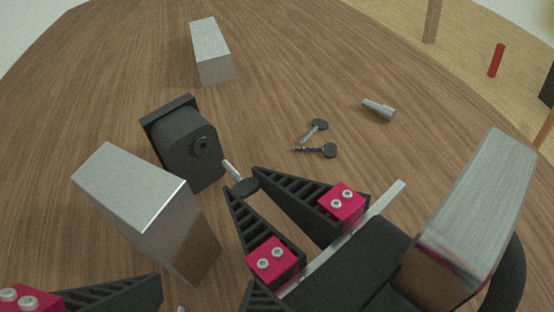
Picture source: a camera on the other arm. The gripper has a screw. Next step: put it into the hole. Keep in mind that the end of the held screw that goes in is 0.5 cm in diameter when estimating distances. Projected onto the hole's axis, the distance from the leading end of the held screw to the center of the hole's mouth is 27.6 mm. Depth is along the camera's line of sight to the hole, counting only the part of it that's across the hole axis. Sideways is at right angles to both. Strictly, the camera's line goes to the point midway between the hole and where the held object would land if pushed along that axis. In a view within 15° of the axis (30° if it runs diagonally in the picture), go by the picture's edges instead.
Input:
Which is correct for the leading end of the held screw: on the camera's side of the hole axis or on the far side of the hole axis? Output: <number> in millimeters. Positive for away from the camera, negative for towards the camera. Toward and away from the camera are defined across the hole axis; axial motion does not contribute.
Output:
-1.1
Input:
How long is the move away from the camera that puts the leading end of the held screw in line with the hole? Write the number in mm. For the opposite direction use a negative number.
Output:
+1.1
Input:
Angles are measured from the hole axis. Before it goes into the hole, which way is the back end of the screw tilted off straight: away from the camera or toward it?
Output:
The back end is tilted 13.3° toward the camera.
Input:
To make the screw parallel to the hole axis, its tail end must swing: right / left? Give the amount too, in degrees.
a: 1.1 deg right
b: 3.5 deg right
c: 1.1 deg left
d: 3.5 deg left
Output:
b
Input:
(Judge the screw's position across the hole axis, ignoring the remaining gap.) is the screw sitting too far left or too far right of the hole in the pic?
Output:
too far right
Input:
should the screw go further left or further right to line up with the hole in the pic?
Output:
further left
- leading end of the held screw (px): (224, 162)
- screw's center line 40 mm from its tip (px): (250, 193)
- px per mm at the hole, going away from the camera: 1.0
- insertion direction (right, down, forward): [-0.64, -0.52, 0.56]
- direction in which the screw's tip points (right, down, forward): [-0.51, -0.44, 0.74]
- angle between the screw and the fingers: 11.5 deg
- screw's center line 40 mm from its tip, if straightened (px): (260, 197)
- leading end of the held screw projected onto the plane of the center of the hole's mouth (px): (205, 142)
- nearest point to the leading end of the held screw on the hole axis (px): (222, 166)
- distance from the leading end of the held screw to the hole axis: 3.4 mm
